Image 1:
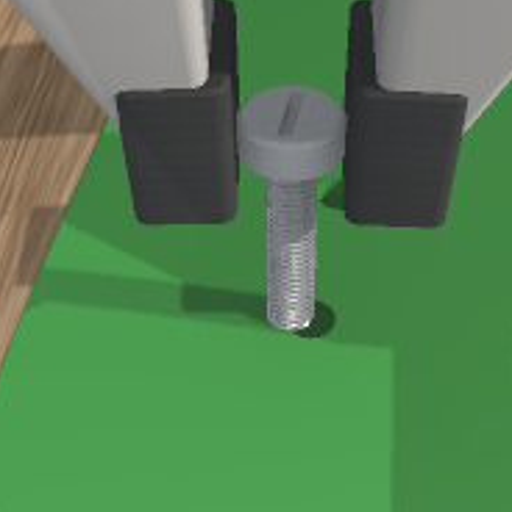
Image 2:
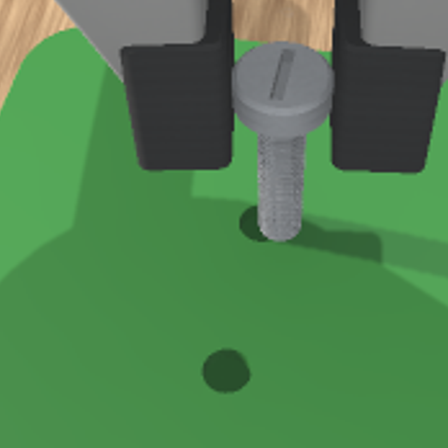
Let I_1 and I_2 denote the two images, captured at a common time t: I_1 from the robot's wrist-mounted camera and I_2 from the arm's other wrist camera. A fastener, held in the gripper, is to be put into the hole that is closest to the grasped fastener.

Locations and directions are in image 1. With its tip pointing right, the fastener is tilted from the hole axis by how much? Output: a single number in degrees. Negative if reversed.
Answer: -0.5
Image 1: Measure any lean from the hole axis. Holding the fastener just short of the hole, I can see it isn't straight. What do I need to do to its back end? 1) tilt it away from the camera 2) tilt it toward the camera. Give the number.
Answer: 2
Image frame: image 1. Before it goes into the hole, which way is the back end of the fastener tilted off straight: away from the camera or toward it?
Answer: The back end is tilted 2.1° away from the camera.
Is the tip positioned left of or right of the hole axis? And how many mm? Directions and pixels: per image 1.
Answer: Left, 3 mm
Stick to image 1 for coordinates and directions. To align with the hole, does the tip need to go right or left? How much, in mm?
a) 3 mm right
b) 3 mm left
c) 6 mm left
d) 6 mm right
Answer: a
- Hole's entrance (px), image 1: [310, 318]
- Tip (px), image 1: [290, 315]
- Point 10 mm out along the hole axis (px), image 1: [311, 267]
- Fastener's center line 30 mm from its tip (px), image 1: [291, 133]
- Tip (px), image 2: [280, 224]
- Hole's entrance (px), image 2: [262, 222]
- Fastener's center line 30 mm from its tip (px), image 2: [282, 89]
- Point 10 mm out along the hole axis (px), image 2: [262, 181]
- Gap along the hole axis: 0 mm
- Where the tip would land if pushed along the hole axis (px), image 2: [280, 225]
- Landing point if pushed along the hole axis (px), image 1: [290, 316]
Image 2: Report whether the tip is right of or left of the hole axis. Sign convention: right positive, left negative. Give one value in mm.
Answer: 3
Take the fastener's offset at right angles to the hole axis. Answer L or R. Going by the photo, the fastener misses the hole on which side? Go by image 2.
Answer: R
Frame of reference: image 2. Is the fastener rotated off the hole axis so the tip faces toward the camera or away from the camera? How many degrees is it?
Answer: Away, 2.1 degrees
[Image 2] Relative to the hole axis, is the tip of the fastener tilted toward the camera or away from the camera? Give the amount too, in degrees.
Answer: Away, 2.1 degrees
